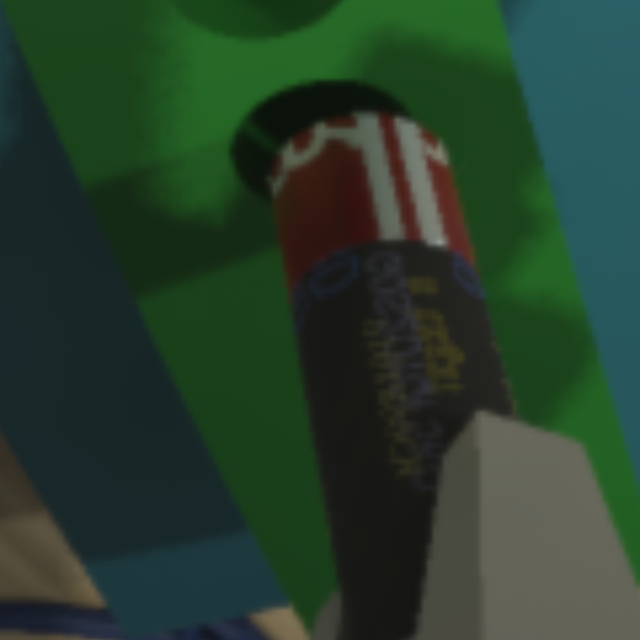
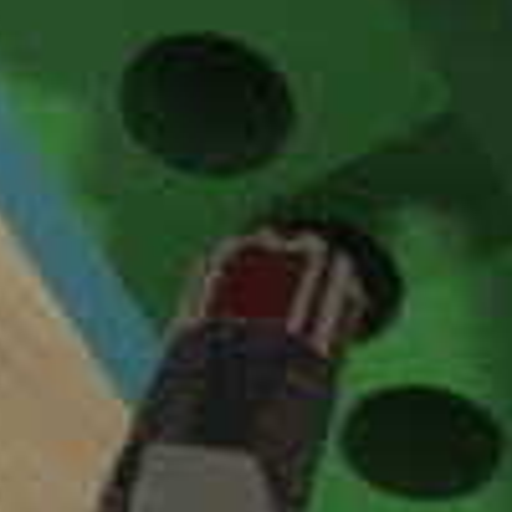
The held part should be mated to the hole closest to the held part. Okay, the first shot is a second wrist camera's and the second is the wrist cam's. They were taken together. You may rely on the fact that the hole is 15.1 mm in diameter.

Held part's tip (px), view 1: [358, 172]
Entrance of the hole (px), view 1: [323, 145]
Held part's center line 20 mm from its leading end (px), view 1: [396, 349]
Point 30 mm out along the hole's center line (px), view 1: [394, 412]
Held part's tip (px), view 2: [280, 290]
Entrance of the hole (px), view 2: [317, 285]
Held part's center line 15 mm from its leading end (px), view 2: [246, 389]
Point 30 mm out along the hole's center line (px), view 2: [235, 501]
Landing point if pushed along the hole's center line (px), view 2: [286, 275]
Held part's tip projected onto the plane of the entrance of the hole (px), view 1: [353, 154]

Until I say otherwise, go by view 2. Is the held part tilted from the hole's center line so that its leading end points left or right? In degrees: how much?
1° left

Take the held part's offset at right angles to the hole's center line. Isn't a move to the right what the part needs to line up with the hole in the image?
Yes

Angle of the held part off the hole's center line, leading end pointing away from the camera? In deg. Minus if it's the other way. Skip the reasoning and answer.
+2
